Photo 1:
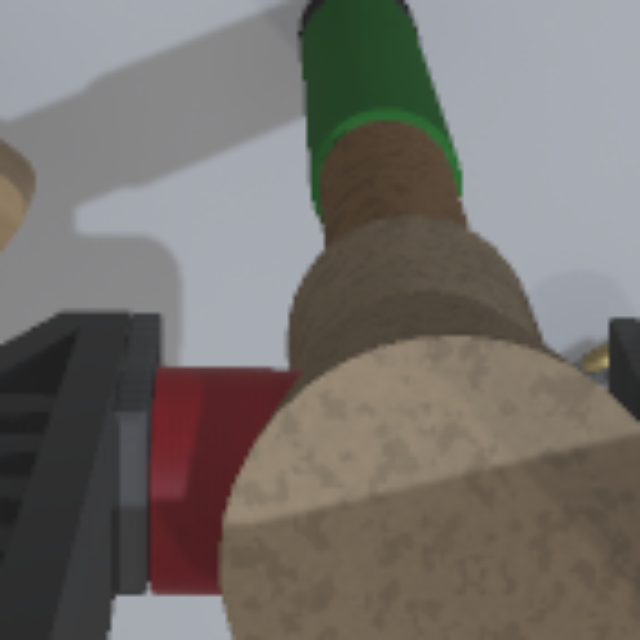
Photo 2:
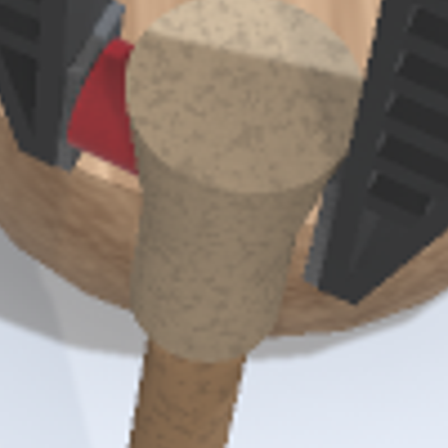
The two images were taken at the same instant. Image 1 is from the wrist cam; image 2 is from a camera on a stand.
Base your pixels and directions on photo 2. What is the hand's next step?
It's lined up and straight, so slide it straight on.
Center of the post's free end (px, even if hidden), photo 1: (409,307)
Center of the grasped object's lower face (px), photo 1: (410,335)
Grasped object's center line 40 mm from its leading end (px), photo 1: (447,534)
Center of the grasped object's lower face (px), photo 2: (204,297)
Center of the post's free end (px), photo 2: (199,332)
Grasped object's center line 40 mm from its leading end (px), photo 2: (240,114)
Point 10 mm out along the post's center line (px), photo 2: (208,291)
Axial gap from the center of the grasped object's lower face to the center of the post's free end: 0.80 cm
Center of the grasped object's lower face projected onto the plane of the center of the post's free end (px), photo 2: (197,330)
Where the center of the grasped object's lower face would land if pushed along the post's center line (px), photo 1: (404,305)

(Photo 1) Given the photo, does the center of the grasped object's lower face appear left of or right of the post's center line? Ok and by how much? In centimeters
Left, 0.04 cm
